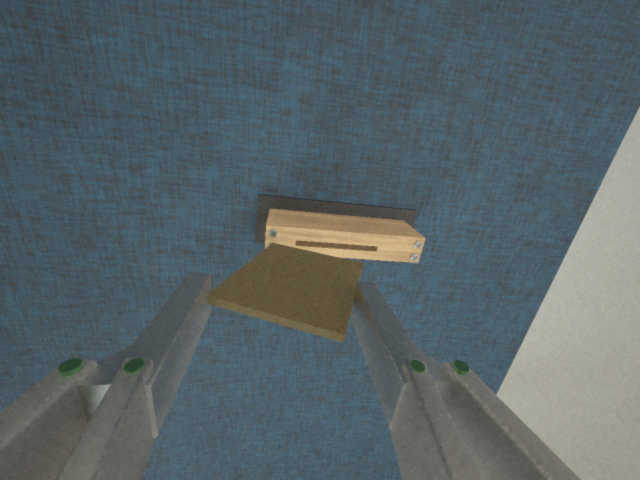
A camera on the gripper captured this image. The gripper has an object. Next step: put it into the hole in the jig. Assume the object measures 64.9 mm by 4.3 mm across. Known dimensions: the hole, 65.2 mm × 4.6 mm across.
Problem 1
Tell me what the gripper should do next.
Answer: Swing the object's back end 19° right and 10° away from the camera, pivoting on its leading end. Move the object 17 mm right and 9 mm away from the camera. Then guide it straight in.
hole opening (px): (337, 246)
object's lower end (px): (316, 255)
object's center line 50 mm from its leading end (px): (291, 290)
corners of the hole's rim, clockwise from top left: (295, 240), (377, 246), (376, 251), (295, 245)
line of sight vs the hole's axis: 26°
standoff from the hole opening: 21 mm
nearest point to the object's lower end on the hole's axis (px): (342, 258)
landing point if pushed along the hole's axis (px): (313, 242)
